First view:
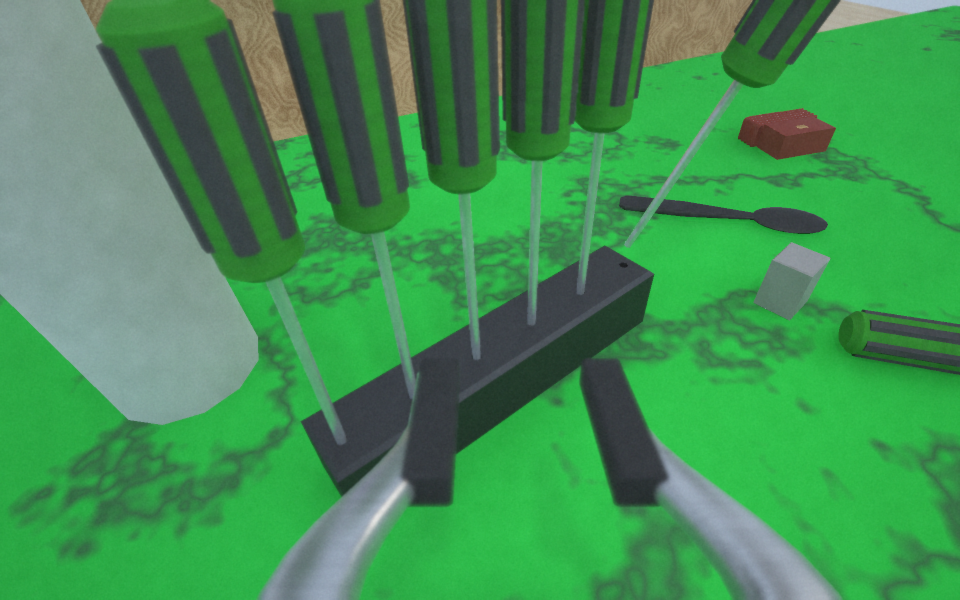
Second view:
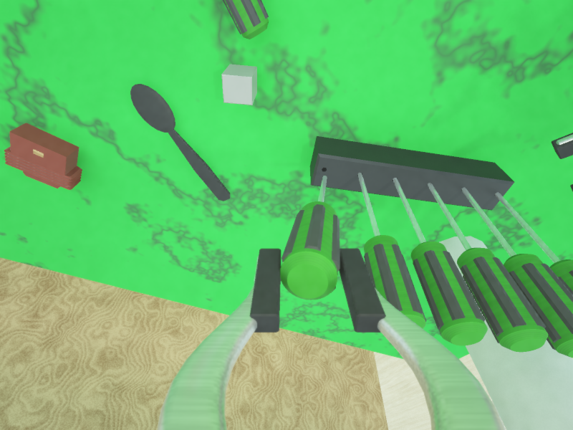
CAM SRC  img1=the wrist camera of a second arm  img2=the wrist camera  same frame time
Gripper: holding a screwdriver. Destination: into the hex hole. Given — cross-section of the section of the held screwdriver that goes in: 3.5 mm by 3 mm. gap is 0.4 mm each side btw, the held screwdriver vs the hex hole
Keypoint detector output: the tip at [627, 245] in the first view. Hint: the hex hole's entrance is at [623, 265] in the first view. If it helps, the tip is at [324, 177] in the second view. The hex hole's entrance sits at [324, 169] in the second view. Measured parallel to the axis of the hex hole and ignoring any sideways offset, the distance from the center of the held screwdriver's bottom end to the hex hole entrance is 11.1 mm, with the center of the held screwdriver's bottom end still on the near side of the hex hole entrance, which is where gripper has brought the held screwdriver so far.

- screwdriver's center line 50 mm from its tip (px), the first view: [691, 152]
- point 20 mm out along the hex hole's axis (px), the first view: [630, 229]
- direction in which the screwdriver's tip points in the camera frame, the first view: [-0.27, 0.63, 0.73]
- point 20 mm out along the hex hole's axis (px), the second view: [325, 183]
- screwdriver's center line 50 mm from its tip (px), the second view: [321, 198]
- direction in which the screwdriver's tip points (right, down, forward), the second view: [0.17, -0.38, 0.91]
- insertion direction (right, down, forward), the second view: [0.04, -0.65, 0.76]
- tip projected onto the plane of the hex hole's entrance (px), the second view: [324, 169]
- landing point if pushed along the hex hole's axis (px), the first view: [623, 264]
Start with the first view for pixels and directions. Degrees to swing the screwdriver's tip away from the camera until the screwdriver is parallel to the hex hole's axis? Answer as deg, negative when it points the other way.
-1
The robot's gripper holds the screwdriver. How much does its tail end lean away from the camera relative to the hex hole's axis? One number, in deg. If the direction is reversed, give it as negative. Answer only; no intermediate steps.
-1
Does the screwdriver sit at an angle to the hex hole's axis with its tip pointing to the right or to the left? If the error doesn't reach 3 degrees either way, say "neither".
left
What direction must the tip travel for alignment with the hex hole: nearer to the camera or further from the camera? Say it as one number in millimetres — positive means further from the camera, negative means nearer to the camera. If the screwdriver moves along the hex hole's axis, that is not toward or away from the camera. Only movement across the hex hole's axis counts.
0
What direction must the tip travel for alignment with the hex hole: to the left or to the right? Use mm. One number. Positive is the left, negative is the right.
0
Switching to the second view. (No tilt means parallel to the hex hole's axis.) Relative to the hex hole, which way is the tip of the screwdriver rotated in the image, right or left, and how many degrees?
Right, 4 degrees
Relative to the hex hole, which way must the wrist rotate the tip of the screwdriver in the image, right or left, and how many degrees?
Left, 4 degrees
